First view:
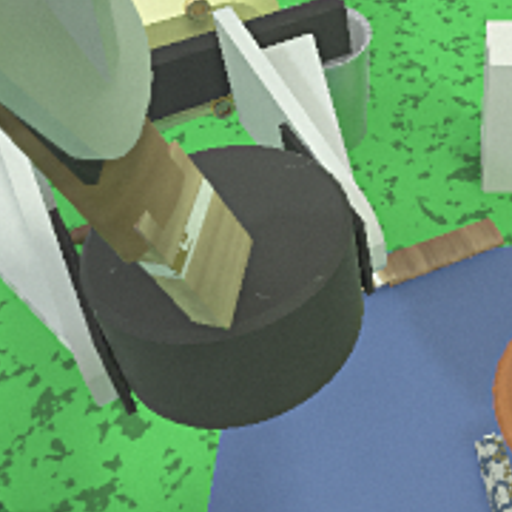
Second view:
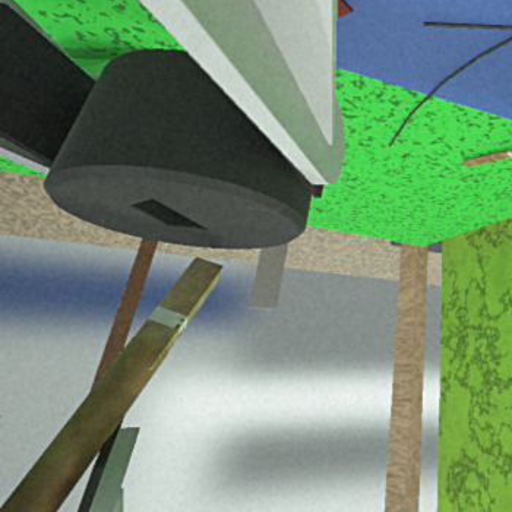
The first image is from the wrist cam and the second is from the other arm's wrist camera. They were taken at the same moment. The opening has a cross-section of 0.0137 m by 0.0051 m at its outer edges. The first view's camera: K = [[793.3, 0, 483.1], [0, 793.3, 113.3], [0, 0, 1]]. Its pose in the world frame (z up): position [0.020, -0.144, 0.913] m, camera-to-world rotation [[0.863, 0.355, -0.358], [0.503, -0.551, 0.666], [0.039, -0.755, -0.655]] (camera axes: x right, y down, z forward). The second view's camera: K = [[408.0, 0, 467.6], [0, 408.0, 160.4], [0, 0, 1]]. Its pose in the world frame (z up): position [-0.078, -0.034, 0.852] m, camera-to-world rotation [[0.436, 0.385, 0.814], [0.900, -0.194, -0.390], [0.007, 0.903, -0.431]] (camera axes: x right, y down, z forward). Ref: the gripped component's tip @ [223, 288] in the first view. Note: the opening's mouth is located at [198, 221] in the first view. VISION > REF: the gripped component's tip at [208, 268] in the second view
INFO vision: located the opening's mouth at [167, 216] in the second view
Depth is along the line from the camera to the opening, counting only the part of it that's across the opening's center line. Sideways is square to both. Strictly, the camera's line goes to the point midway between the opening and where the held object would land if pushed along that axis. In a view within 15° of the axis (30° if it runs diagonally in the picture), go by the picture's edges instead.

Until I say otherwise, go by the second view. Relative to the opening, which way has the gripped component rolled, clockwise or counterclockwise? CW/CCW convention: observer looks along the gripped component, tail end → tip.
Clockwise
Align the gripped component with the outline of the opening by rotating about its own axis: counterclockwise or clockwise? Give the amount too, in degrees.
31.6° counterclockwise
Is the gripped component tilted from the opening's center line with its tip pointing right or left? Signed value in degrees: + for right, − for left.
20.0
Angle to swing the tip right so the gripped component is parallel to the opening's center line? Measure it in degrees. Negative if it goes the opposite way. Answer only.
-20.0
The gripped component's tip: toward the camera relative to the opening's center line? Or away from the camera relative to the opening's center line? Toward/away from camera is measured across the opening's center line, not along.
Away
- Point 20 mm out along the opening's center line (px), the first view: [161, 102]
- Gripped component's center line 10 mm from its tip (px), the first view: [174, 231]
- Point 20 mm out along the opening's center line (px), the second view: [114, 362]
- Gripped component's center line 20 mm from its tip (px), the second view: [121, 386]
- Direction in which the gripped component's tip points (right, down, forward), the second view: [0.27, -0.74, 0.62]
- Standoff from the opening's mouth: 4.1 mm
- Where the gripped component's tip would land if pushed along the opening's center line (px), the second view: [214, 245]
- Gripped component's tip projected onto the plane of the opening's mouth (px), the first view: [230, 310]
